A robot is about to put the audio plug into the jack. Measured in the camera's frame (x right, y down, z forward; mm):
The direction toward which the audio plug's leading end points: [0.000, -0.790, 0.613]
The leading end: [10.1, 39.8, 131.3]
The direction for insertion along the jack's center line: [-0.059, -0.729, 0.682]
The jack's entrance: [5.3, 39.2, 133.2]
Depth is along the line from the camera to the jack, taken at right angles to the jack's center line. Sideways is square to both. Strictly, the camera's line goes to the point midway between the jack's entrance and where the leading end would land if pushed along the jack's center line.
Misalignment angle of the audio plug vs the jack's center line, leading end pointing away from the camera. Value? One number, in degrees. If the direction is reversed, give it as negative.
-5.0

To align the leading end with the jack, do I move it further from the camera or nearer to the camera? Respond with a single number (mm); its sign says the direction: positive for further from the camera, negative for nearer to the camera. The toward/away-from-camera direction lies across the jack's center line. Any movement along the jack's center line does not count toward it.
0.5

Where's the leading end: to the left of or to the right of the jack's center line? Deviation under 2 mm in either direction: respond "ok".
Right

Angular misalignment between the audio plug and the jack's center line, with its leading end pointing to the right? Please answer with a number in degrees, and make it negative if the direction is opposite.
3.9
